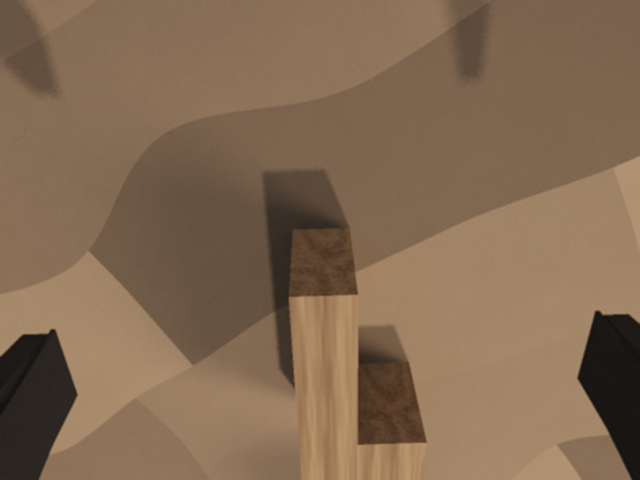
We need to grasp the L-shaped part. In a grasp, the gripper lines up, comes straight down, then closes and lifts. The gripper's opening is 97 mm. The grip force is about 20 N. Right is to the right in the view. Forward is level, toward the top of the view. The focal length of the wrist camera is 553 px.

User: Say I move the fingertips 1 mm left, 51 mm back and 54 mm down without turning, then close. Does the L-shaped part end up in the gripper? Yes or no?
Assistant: Yes
